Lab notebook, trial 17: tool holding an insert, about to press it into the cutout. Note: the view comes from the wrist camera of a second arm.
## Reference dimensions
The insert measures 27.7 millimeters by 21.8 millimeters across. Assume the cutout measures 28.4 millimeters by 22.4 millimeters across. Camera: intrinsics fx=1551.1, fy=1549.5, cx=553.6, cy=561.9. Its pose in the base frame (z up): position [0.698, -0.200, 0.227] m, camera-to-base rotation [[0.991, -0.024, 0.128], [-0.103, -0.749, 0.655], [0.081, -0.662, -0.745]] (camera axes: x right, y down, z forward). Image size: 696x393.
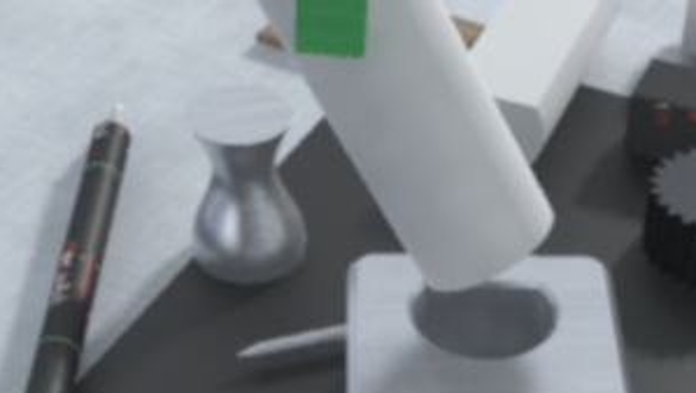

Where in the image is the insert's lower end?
x=487, y=245

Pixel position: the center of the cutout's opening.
x=483, y=309

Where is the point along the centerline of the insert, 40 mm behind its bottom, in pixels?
x=384, y=62

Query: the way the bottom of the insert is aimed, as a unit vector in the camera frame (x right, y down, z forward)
[0.43, 0.70, 0.57]

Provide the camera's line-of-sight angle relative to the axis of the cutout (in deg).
51°

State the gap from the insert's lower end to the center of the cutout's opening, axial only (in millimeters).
15.5 mm

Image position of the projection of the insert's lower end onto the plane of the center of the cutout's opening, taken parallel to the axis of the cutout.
x=483, y=309

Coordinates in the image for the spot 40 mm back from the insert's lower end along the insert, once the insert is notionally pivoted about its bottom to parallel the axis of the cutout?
x=499, y=57

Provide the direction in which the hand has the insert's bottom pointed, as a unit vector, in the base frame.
[0.49, -0.19, -0.85]

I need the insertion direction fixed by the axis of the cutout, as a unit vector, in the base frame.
[0.00, 0.00, -1.00]

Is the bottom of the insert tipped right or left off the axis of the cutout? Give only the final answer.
right

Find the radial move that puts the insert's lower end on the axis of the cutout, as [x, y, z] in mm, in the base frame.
[0.0, 0.0, 0.0]

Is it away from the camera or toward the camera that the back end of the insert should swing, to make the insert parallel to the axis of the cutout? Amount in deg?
toward, 9°

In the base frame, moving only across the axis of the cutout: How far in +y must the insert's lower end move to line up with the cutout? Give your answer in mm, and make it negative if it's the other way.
0.0
